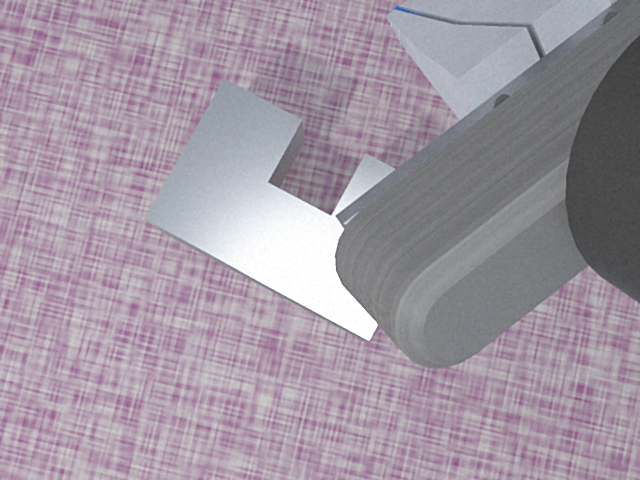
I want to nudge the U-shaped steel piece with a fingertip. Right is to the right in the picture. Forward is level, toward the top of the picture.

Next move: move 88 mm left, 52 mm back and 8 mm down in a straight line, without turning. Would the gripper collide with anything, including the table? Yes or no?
Yes
